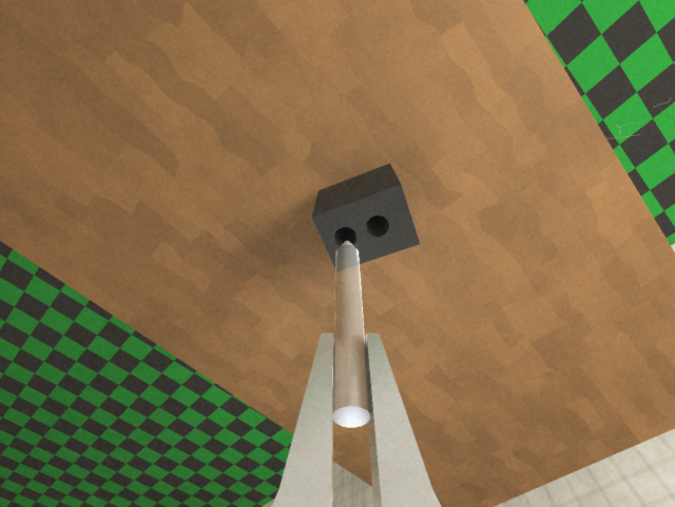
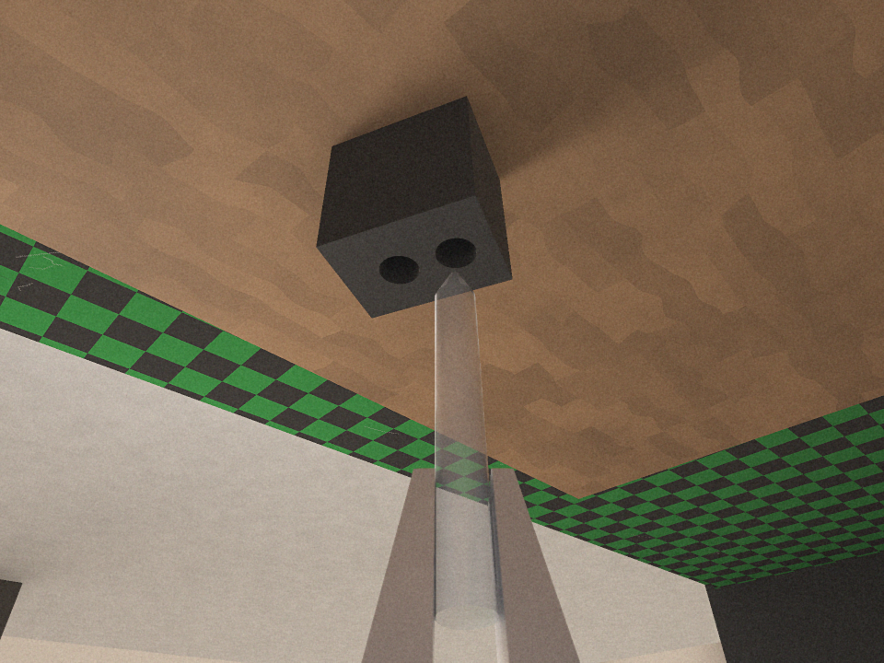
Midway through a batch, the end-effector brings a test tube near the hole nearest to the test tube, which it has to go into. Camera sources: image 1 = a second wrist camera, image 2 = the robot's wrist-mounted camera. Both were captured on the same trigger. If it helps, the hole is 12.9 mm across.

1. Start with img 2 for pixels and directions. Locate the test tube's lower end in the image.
(454, 275)
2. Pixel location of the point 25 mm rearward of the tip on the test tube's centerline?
(456, 334)
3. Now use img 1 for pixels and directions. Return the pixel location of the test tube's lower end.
(346, 242)
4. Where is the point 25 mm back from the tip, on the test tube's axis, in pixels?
(347, 271)
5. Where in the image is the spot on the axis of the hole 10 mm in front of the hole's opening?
(345, 245)
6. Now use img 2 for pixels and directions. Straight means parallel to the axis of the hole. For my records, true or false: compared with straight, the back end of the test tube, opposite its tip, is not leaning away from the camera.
True
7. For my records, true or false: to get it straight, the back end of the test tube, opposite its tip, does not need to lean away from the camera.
False
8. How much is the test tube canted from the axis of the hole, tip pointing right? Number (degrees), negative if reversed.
0
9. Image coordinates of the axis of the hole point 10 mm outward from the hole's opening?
(457, 277)
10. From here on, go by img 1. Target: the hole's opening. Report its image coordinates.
(345, 237)
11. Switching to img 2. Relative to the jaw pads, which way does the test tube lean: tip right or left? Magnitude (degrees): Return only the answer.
0 degrees
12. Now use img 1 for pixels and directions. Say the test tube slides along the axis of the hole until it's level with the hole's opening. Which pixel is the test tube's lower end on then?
(346, 236)
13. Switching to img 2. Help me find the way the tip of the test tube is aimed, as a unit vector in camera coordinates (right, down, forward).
[-0.01, -0.70, 0.72]
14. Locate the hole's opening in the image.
(455, 253)
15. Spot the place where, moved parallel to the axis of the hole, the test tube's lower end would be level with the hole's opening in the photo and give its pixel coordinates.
(453, 255)
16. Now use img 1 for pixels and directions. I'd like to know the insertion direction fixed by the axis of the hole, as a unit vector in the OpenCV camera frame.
[0.02, -0.45, 0.89]
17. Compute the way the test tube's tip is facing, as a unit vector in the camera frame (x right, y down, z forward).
[0.01, -0.57, 0.82]
